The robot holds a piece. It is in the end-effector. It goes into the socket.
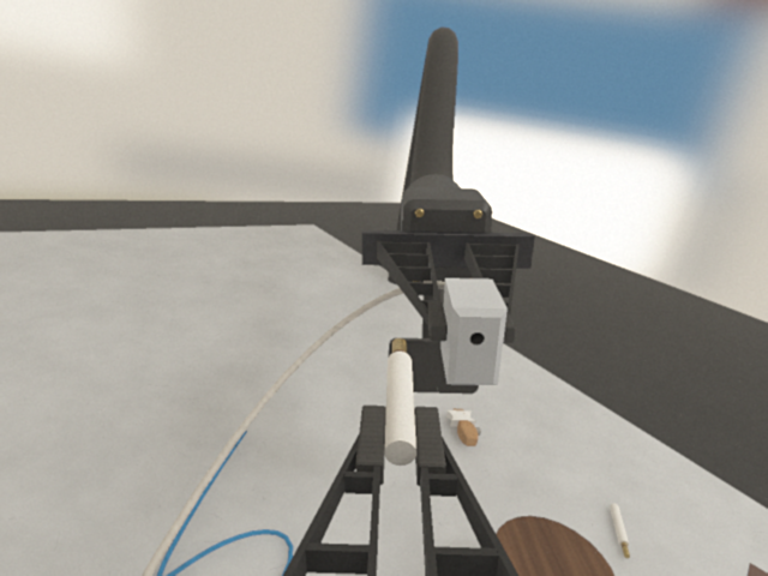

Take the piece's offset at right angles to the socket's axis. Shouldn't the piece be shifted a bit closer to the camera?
No
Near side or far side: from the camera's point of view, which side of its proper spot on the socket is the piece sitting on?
Near side
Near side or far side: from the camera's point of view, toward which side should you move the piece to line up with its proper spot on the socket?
Far side
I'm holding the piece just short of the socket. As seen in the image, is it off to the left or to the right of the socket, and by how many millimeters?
To the left, 28 mm
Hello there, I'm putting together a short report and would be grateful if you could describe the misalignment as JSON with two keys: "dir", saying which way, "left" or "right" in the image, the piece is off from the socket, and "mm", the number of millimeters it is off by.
{"dir": "left", "mm": 28}
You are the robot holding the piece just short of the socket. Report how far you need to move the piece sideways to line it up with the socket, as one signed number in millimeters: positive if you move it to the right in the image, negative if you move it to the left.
+28 mm
